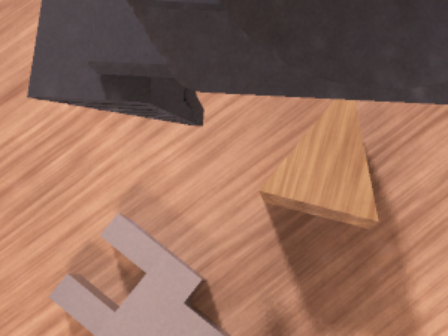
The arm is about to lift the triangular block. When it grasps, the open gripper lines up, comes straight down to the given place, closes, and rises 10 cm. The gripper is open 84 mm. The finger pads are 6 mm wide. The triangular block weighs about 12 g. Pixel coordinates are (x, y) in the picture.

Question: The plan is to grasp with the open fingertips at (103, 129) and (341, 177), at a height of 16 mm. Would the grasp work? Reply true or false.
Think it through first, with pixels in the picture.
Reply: Way in: a finger hits the triangular block at (344, 181).
Answer: false
